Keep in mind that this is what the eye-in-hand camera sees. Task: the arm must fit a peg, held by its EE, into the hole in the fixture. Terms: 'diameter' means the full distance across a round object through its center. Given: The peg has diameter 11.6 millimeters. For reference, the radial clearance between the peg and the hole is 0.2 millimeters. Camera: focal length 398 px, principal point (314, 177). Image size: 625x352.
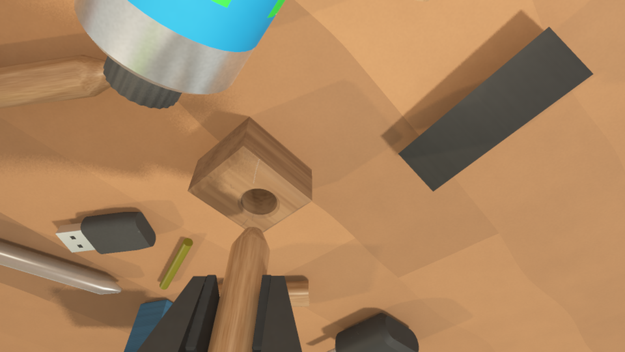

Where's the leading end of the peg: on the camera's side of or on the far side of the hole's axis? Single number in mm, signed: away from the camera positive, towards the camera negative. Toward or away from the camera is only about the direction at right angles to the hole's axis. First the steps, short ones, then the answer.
Leading end at (253, 233), hole at (258, 204)
Gap along the axis ≈ 10.3 mm
Pushed straight in, it lands at (256, 210)
Its miss has a component of 6.5 px away from the camera
Scale that way ≈ 2.15 px/mm
Offset = 6.5 / 2.15 = 3.0 mm
Answer: 3.0

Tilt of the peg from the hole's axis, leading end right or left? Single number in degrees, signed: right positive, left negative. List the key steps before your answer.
Leading end at (253, 233)
30 mm back along its center line: (238, 319)
If it were straight, that would be at (240, 324)
The difference has a component of 2.5 px left
At about 4.01 px/mm, that's 2.5 / 4.01 = 0.6 mm
Its rear end leans asin(0.6 / 30) = 1° that way, so its leading end points right
Answer: 1

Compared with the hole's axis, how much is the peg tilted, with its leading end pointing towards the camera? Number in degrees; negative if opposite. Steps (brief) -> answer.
If it were straight, the peg would be seen about 49° from end-on
It's seen about 46° from end-on
Its rear end leans 49 - 46 = 3° towards the camera, so its leading end points away from the camera
Answer: -3

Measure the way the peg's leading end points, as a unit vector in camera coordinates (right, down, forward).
[0.00, -0.60, 0.80]
